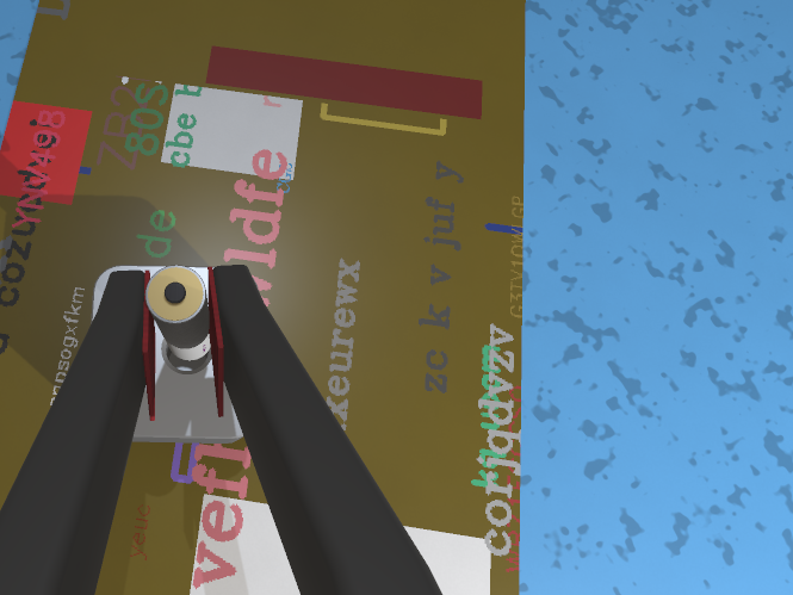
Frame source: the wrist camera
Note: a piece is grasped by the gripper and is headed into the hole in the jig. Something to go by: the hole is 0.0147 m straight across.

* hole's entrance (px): (187, 348)
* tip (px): (189, 338)
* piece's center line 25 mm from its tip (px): (183, 319)
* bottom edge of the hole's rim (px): (187, 370)
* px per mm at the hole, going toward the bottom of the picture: 2.9
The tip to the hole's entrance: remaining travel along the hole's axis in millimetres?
Hard to tell from nearly end-on: about 7 to 28 mm. A side view would settle it.
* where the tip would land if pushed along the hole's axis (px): (189, 348)
